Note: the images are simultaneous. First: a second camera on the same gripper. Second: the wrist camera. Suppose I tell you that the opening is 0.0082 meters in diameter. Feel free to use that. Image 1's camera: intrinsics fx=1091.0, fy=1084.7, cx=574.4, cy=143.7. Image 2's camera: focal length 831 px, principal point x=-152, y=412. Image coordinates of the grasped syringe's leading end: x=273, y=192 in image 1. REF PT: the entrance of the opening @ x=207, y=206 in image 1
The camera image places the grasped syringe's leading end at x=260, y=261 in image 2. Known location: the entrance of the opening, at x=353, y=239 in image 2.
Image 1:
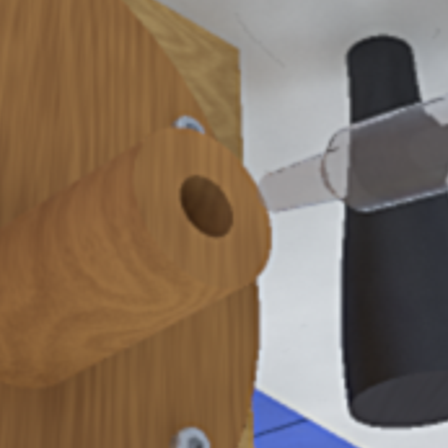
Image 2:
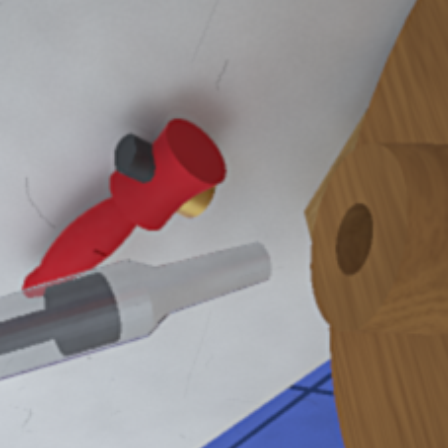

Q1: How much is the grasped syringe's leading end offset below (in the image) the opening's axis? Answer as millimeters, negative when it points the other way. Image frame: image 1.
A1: 2

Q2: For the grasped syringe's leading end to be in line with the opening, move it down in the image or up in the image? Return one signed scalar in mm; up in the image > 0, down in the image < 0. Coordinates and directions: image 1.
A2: 2

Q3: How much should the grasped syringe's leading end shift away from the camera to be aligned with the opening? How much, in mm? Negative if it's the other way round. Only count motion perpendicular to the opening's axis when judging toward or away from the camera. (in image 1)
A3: 2

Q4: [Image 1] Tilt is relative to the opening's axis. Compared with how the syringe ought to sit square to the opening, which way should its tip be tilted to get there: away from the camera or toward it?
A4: Toward it

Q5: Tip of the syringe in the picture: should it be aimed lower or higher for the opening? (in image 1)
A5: lower
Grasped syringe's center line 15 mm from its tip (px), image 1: x=361, y=167
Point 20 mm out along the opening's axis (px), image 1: x=333, y=134
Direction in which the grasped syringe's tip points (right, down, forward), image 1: [-0.78, 0.21, 0.59]
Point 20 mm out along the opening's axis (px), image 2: x=175, y=235
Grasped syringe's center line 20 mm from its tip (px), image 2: x=91, y=311
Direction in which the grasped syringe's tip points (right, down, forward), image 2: [0.96, -0.28, -0.04]
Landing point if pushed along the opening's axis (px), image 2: x=359, y=263
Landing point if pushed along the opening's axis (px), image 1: x=206, y=230

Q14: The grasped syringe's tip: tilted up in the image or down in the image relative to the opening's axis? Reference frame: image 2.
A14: Up
